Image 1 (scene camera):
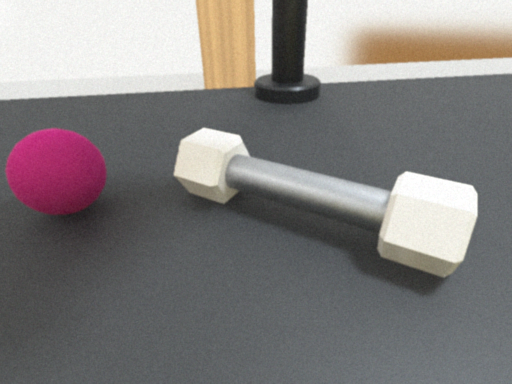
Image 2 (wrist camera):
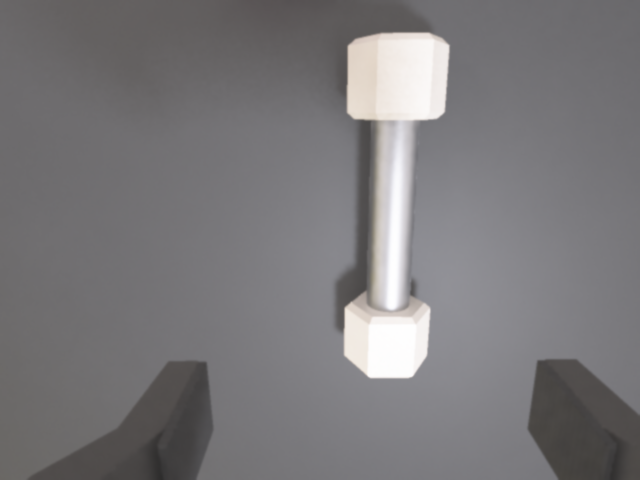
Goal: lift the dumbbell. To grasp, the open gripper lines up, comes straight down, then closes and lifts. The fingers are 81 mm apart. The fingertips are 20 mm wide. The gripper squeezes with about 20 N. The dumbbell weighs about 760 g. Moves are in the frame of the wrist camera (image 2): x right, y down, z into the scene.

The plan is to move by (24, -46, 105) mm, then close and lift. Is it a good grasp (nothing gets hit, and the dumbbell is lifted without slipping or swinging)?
No

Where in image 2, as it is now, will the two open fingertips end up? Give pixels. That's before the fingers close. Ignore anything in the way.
(311, 227) and (478, 225)

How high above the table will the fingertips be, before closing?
41 mm

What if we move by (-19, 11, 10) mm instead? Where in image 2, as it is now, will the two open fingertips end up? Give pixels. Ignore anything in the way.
(151, 423) and (444, 423)

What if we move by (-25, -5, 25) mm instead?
(150, 351) and (411, 350)

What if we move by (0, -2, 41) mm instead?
(239, 348) and (475, 347)

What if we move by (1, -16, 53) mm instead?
(247, 303) and (464, 301)

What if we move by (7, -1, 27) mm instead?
(253, 362) and (512, 361)

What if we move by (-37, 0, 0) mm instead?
(67, 395) and (385, 394)

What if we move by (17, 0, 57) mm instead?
(291, 343) and (504, 342)

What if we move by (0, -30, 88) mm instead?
(258, 261) and (438, 260)
